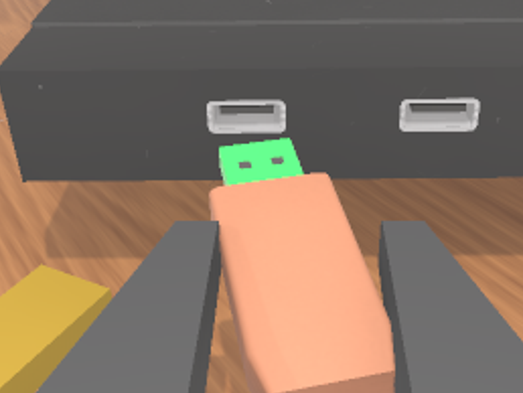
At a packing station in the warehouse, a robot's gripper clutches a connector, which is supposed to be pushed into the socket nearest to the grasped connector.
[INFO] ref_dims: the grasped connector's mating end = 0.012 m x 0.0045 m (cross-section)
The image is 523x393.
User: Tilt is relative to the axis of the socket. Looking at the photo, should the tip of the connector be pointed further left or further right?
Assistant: It should be pointed further right.
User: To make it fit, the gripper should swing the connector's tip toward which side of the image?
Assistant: Right
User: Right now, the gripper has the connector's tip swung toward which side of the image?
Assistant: Left
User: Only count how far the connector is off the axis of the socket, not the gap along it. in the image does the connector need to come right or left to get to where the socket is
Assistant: left
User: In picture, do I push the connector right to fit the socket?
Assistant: No
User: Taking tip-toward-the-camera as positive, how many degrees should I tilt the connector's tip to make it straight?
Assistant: -6.8 degrees
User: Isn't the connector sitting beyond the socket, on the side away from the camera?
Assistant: Yes
